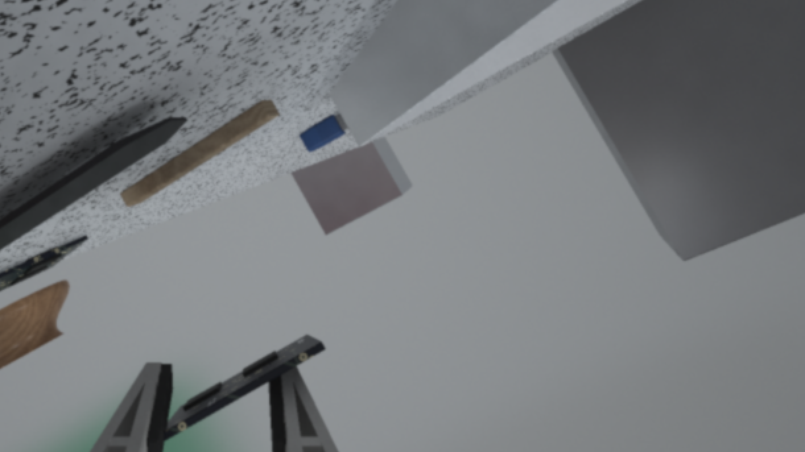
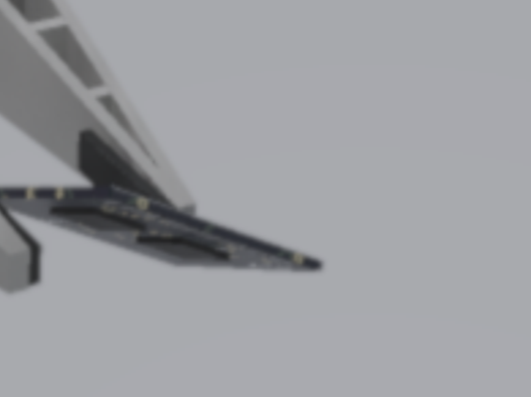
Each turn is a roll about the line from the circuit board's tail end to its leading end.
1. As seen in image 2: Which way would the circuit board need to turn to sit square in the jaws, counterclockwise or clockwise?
Counterclockwise
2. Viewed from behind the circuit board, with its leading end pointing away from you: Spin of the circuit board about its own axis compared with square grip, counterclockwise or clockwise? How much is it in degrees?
29.1 degrees counterclockwise
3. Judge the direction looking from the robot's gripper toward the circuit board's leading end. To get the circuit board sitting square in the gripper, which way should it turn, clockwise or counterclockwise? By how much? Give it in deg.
29.1 degrees clockwise
